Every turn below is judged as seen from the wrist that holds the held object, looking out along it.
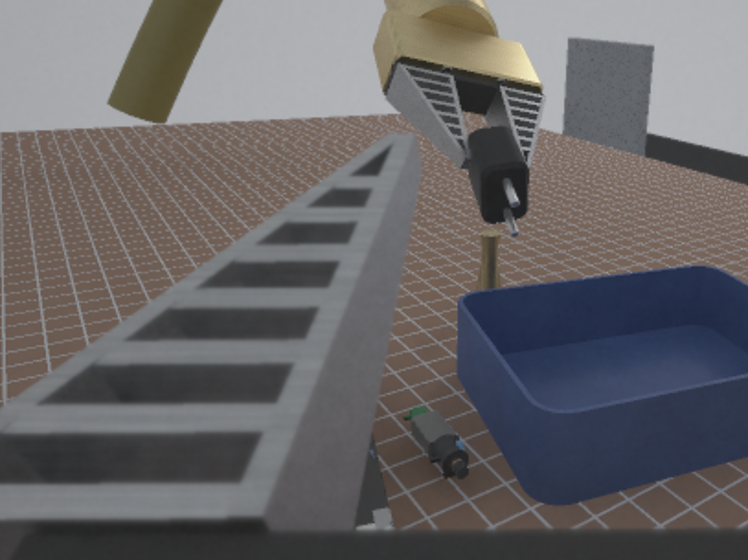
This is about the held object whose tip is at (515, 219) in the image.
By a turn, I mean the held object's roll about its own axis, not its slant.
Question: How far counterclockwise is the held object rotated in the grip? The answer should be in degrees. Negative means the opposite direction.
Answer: -22

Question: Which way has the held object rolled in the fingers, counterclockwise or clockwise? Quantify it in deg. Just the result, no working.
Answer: clockwise, 22°
